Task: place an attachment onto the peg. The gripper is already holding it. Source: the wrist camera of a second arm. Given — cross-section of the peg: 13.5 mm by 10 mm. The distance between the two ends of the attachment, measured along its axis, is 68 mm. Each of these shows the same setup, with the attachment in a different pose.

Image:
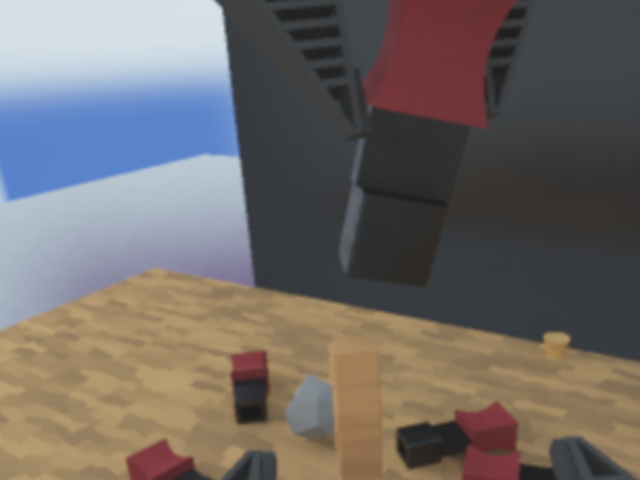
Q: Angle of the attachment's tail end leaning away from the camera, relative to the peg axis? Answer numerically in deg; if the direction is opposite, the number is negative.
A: -1.8

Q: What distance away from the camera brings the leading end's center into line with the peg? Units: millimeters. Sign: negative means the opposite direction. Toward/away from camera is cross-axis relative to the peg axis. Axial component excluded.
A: 5

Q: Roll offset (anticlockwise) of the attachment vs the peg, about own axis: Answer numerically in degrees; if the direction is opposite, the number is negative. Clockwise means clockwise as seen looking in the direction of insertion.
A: 0.5

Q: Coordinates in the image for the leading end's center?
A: (381, 269)

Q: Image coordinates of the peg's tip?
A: (354, 344)

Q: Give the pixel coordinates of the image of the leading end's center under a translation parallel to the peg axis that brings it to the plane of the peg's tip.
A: (383, 352)

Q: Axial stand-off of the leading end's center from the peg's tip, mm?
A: 24 mm

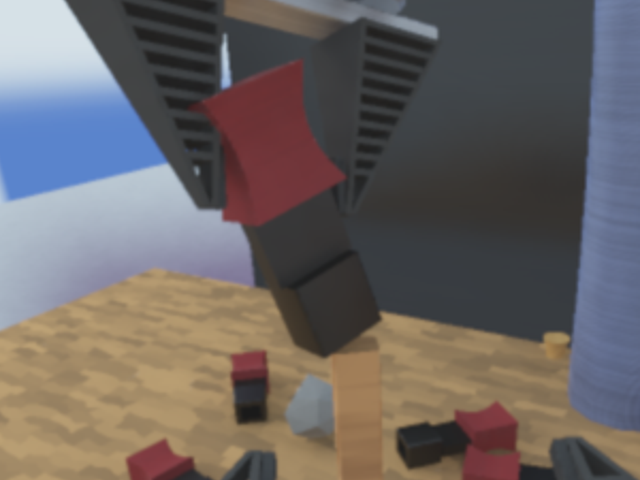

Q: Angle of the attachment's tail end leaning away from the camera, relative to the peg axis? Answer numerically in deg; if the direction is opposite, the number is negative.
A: -1.7

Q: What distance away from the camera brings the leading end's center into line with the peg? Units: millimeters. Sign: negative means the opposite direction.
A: 1

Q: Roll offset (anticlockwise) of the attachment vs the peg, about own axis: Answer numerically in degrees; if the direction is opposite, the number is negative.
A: 29.0

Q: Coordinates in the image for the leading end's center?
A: (338, 332)

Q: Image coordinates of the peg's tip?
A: (354, 344)

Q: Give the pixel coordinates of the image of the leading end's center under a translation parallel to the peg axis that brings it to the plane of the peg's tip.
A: (339, 346)

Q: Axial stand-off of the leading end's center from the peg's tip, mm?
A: 4 mm

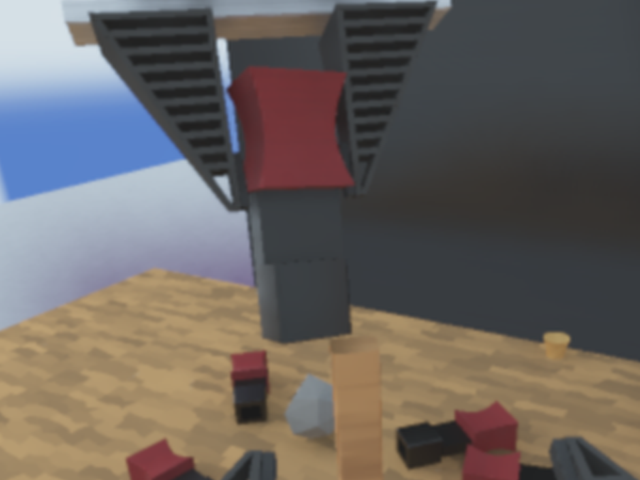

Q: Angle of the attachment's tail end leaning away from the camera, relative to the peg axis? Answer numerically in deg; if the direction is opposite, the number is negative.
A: 17.5

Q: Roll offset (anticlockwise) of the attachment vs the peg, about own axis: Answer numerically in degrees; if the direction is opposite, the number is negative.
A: 21.4

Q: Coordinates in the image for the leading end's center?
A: (306, 336)

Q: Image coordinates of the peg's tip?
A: (354, 344)

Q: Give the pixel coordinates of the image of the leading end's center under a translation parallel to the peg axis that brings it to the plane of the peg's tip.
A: (307, 347)

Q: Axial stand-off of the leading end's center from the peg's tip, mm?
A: 4 mm

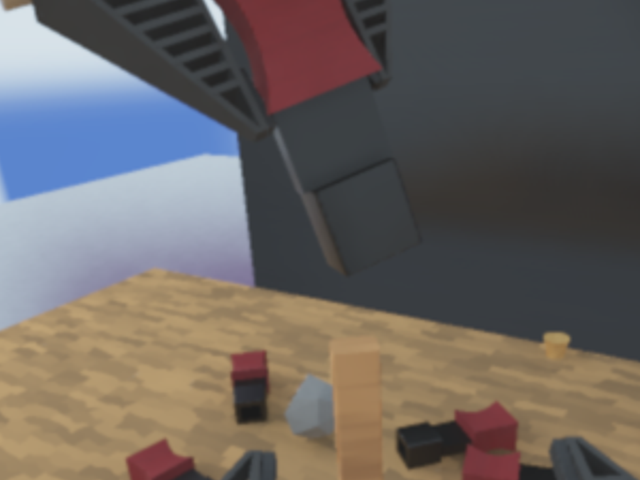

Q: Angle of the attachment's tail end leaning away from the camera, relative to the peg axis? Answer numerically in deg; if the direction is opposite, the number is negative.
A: 2.1

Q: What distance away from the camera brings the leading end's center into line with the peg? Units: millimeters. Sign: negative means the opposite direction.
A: 7

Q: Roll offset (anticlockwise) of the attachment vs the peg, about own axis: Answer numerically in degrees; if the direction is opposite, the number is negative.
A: 12.0

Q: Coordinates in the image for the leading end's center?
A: (373, 253)

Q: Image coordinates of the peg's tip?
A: (354, 344)

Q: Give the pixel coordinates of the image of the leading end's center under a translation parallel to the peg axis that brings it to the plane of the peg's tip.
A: (377, 355)

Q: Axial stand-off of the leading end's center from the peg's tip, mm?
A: 29 mm

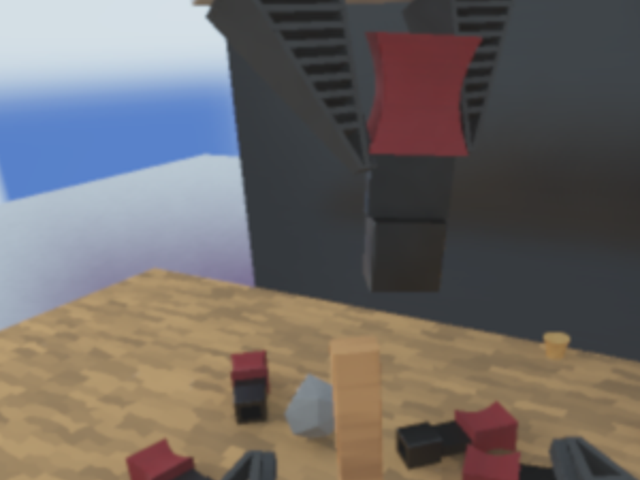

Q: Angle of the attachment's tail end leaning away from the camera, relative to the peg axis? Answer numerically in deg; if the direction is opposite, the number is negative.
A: -0.3

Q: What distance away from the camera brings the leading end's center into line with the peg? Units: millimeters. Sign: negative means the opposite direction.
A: -21

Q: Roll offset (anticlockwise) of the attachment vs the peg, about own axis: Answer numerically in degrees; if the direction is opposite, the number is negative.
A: -1.0

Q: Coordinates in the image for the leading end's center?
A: (400, 282)

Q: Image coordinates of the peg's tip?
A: (354, 344)

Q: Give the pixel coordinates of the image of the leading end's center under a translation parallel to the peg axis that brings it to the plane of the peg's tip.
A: (400, 313)

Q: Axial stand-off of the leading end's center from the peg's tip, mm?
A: 10 mm

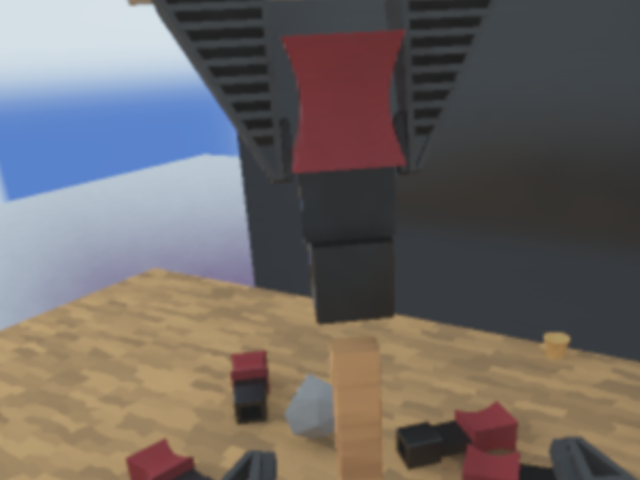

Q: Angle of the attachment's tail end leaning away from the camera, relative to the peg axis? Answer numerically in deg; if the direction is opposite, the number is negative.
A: 0.0

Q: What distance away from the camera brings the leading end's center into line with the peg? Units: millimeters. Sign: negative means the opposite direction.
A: 0

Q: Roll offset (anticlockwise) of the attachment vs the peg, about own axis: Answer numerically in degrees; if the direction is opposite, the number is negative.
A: 0.0

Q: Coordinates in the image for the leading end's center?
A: (352, 309)

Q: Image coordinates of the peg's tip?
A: (354, 344)

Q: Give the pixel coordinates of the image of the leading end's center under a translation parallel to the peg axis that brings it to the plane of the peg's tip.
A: (354, 344)

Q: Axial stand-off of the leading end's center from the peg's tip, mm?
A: 11 mm

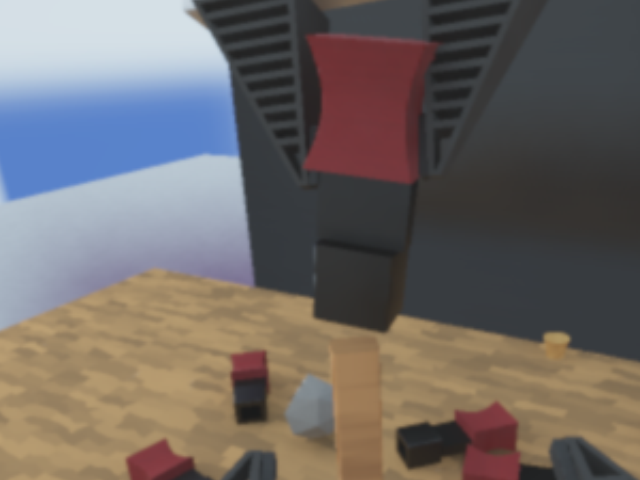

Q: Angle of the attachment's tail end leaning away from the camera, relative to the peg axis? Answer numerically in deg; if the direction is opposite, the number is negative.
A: -2.1

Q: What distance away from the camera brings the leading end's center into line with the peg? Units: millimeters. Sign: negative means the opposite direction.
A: 1

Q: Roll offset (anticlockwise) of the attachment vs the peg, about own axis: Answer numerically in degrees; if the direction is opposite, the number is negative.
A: -26.0

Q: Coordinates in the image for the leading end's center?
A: (358, 313)

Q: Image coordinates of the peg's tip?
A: (354, 344)

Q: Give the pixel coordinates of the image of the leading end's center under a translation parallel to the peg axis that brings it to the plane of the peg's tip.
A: (359, 345)

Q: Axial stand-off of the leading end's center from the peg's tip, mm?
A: 10 mm

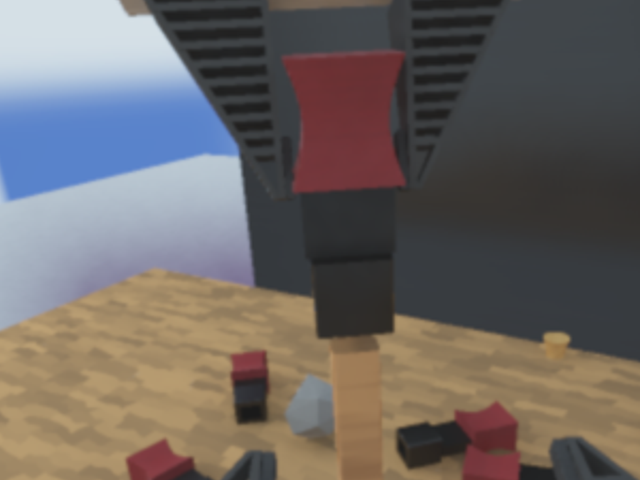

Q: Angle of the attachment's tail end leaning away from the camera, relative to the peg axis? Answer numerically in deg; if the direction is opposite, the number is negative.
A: -1.1

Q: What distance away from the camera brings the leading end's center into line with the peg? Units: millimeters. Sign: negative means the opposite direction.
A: 0

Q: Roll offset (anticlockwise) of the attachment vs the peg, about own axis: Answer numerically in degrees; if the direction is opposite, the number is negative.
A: -1.6

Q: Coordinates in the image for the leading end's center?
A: (353, 323)

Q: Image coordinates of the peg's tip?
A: (354, 344)

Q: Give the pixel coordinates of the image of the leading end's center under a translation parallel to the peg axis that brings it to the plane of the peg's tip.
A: (354, 344)

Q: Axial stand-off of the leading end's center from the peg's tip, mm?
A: 7 mm
